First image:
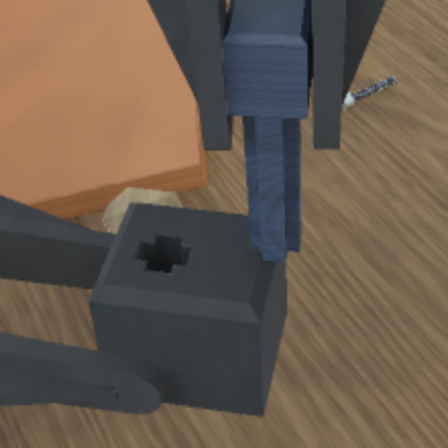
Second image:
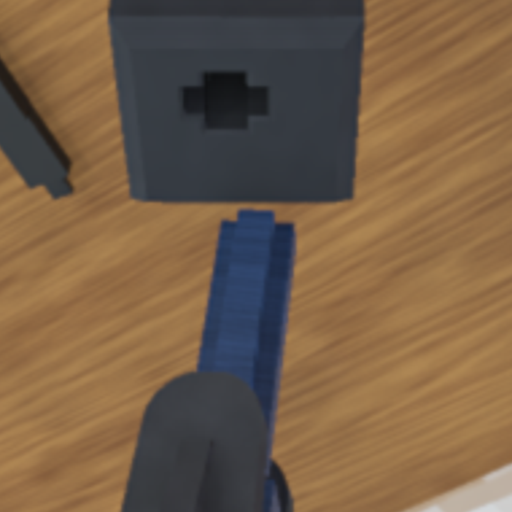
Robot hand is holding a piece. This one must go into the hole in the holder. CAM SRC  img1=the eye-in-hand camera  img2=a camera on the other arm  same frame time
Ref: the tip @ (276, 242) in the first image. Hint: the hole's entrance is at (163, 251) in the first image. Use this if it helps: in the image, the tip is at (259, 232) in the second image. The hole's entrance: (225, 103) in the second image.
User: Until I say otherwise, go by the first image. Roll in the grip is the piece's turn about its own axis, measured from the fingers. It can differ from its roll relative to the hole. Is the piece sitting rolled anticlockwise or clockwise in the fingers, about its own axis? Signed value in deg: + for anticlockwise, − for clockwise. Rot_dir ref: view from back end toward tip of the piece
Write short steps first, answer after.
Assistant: Across its tip, its midline runs from (252, 240) to (301, 243)
Square in the fingers, that would run from (252, 242) to (301, 241)
So it's rolled about 5° clockwise
=> -5

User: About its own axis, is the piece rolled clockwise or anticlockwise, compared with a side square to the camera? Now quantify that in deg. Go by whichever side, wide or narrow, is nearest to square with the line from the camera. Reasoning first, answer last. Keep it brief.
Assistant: Across its tip, its midline runs from (252, 240) to (301, 243)
Square to the camera, that would run from (252, 242) to (301, 241)
So it's rolled about 7° clockwise
=> 7° clockwise

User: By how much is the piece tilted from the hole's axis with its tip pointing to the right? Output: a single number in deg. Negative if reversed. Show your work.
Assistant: Tip at (276, 242)
30 mm back along its center line: (271, 112)
If it were straight, that would be at (274, 99)
The difference has a component of 4.7 px to the left
At about 6.51 px/mm, that's 4.7 / 6.51 = 0.7 mm
Its back end leans asin(0.7 / 30) = 1° that way, so its tip points to the right
=> 1

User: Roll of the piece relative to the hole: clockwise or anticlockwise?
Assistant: anticlockwise

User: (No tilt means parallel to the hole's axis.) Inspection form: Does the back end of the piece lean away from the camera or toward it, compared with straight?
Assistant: The back end leans 6° toward the camera.

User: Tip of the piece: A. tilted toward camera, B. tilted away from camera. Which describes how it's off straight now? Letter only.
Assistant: B

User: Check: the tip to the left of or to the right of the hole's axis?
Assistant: right

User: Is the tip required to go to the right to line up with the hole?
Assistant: no

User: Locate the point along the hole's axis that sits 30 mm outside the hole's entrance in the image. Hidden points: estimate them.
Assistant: (148, 112)

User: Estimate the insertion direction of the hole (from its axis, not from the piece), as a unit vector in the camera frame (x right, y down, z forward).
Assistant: [0.00, 0.78, 0.62]

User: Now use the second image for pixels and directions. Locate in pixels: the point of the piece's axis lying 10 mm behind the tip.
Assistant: (249, 303)

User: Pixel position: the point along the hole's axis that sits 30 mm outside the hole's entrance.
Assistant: (217, 347)

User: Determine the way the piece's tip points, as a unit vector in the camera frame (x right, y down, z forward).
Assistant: [0.10, -0.69, 0.72]

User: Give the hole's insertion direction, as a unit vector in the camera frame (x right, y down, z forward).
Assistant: [0.00, -0.69, 0.73]

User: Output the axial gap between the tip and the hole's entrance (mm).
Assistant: 2.3

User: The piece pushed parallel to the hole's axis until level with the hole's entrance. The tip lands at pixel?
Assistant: (259, 216)

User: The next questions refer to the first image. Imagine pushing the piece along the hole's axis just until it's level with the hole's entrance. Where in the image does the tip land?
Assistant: (276, 251)
